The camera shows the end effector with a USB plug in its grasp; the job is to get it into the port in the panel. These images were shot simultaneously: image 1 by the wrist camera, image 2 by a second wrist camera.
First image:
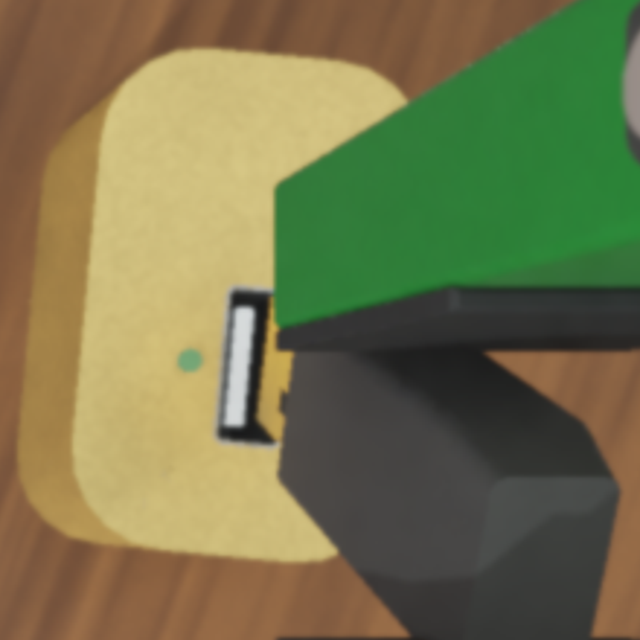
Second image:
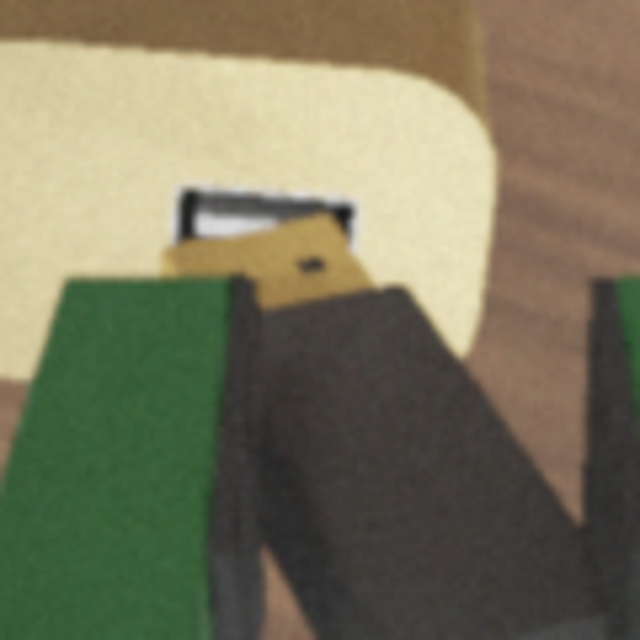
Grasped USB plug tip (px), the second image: (246, 257)
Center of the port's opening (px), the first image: (253, 367)
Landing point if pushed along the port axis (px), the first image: (266, 354)
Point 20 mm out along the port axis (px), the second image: (252, 385)
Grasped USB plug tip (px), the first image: (294, 348)
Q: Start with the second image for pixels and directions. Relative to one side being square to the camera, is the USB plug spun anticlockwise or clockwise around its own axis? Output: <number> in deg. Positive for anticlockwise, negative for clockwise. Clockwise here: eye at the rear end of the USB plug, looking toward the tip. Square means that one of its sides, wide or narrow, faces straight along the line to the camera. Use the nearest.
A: -25
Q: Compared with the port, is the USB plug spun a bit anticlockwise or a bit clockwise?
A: anticlockwise
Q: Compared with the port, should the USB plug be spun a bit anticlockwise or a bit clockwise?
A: clockwise
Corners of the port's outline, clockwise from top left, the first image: (230, 288), (291, 293), (277, 445), (216, 440)
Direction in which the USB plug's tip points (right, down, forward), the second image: [-0.36, -0.39, 0.85]
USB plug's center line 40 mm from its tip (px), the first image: (507, 543)
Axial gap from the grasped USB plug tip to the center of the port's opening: 6.2 mm
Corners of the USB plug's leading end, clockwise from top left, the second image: (159, 245), (329, 212), (329, 268), (161, 303)
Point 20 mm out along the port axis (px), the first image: (352, 347)
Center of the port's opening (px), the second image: (265, 224)
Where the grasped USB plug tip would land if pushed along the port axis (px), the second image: (250, 211)
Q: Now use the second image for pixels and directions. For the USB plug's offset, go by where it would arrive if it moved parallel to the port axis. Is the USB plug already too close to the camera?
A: Yes
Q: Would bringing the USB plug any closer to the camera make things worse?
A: Yes
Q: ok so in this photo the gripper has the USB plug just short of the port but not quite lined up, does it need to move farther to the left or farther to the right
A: farther to the right
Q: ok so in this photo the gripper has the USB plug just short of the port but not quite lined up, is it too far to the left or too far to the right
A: too far to the left
